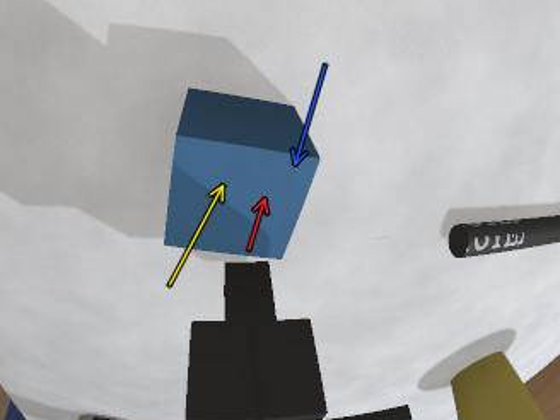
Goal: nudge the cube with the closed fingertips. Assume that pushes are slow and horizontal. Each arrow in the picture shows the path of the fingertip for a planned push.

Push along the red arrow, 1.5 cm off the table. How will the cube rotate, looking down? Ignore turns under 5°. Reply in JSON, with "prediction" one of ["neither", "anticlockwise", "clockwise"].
{"prediction": "anticlockwise"}
